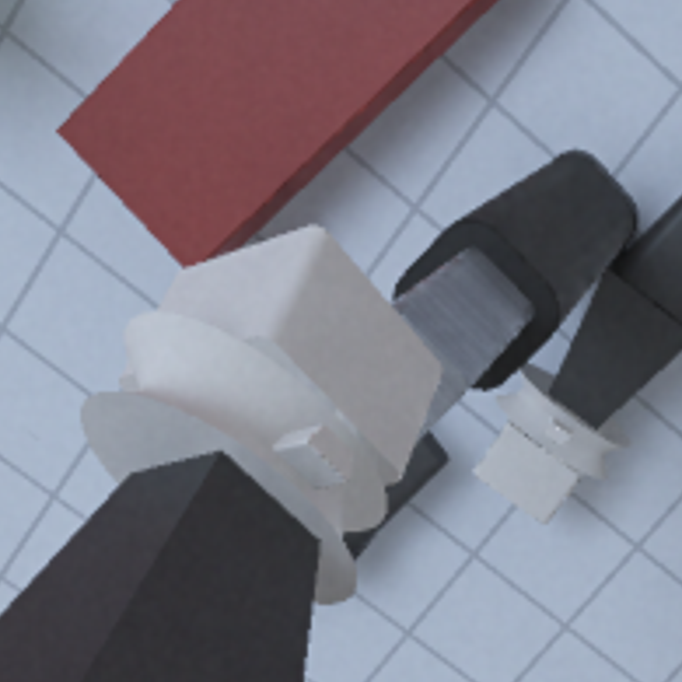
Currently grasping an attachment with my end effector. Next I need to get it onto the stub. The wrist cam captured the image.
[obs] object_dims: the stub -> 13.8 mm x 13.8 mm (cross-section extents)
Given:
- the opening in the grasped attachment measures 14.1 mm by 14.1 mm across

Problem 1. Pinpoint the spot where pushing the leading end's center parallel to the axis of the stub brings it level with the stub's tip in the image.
x=394, y=269
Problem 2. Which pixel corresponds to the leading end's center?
x=313, y=322
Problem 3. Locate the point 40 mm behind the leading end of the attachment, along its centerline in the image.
x=159, y=651
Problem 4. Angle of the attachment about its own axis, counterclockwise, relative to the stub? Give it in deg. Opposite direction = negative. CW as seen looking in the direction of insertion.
-20
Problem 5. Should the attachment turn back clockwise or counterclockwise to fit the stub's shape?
counterclockwise
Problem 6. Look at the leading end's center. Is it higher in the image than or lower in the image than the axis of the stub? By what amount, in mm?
Higher, 13.5 mm
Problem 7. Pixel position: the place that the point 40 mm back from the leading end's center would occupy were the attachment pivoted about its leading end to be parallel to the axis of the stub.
x=139, y=435
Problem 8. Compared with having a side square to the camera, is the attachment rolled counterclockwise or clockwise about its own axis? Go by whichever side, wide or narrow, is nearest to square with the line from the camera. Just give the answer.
Clockwise
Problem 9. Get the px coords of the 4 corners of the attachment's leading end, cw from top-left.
x=171, y=271, x=321, y=219, x=449, y=371, x=307, y=409
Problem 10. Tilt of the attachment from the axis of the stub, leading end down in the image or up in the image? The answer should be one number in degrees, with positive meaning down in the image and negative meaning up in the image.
-31
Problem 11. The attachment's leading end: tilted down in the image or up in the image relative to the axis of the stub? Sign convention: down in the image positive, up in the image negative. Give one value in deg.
-31
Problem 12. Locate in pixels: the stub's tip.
x=395, y=381
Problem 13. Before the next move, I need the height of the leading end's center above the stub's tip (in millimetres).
29.8 mm
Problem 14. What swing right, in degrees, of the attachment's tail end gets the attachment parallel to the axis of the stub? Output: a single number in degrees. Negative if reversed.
8
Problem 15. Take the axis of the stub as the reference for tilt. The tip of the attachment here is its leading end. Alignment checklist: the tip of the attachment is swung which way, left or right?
right
